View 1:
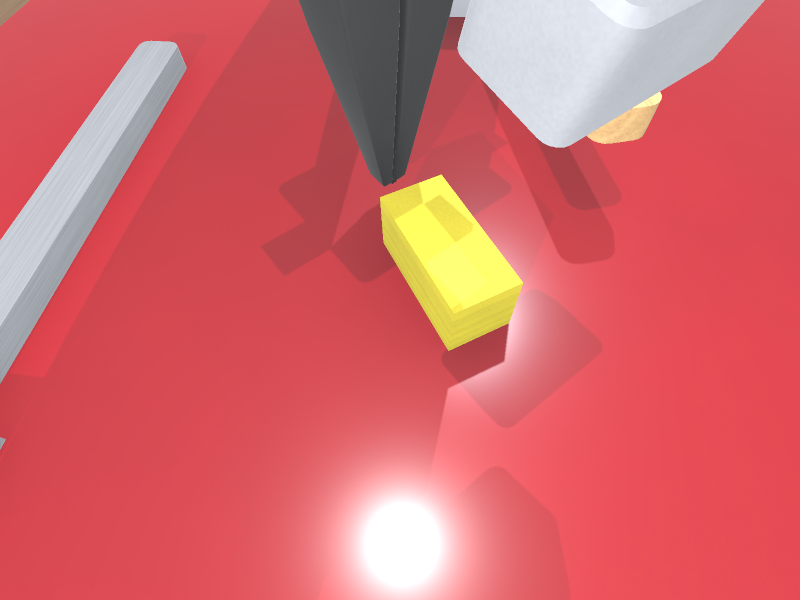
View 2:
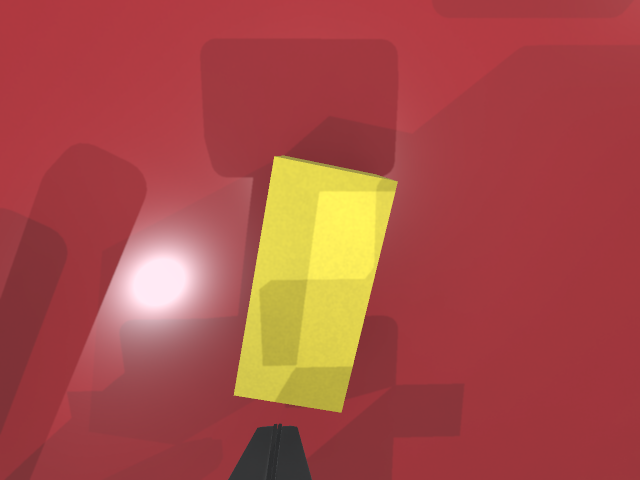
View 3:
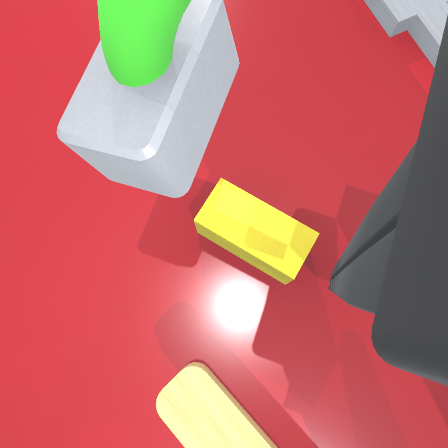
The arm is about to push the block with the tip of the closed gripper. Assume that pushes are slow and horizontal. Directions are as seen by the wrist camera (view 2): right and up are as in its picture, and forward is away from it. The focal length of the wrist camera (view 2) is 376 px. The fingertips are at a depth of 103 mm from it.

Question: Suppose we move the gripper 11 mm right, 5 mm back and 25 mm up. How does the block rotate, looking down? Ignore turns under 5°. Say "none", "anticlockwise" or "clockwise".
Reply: anticlockwise

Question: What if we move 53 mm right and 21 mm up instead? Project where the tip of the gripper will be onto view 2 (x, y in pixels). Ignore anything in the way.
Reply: (472, 361)
